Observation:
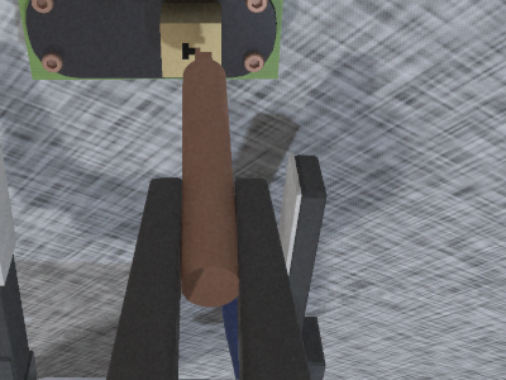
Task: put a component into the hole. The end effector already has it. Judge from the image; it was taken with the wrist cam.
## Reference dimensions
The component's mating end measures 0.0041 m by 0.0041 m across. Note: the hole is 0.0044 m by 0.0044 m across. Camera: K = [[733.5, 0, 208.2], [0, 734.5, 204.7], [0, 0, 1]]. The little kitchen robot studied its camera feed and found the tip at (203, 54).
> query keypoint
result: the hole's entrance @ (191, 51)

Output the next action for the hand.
Tilt the component's rear end 2° nearer to the camera, pivoting on its tip. Turn it 4° anticlockwise, as seen from its rear end. Shift the component 3.0 mm to the left and 1.6 mm further from the camera. Then push it straight in.
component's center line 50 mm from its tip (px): (207, 191)
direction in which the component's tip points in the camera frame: [-0.02, -0.68, 0.73]
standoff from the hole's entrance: 4.4 mm
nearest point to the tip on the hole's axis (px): (190, 59)
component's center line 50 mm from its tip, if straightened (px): (201, 183)
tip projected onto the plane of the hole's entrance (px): (203, 45)
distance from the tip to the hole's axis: 3.4 mm
